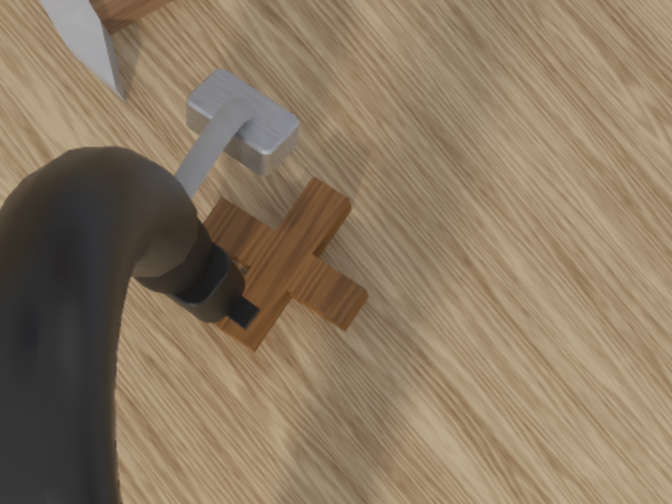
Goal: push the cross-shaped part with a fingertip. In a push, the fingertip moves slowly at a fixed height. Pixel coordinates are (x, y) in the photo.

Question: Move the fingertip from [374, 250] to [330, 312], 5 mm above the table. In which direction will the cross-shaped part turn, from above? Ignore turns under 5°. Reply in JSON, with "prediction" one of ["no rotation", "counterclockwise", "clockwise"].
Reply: {"prediction": "clockwise"}
